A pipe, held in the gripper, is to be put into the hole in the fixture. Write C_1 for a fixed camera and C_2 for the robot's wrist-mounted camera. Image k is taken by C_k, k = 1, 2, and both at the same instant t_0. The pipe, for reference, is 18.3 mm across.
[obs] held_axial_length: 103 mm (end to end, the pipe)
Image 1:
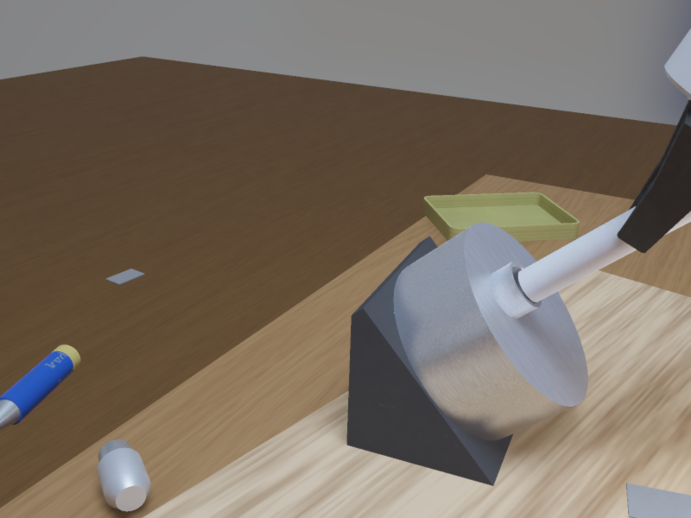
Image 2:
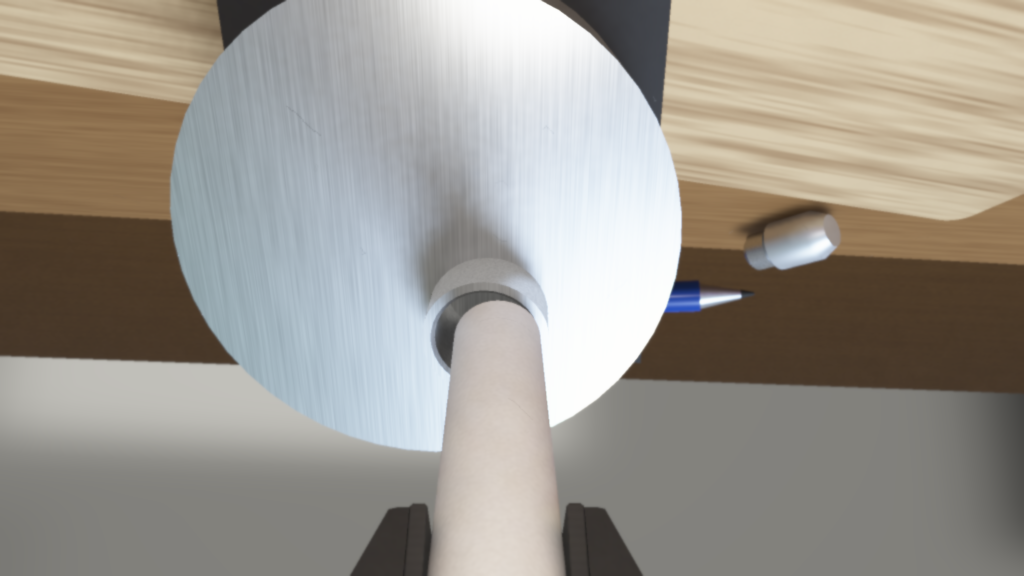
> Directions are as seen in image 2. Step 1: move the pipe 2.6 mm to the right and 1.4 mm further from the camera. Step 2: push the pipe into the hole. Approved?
No. That move goes the wrong way. Swing the pipe's tail end 2 degrees to the left, pivoting on its tip. Shift the pipe 2.6 mm to the left and 1.4 mm further from the camera. Then push it straight in.
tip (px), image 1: [529, 286]
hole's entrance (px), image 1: [525, 284]
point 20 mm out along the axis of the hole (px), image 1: [558, 266]
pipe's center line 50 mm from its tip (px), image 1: [613, 240]
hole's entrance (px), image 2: [485, 340]
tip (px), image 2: [497, 339]
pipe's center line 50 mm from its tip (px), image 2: [497, 498]
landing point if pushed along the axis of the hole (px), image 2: [498, 335]
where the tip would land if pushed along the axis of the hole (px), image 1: [526, 287]
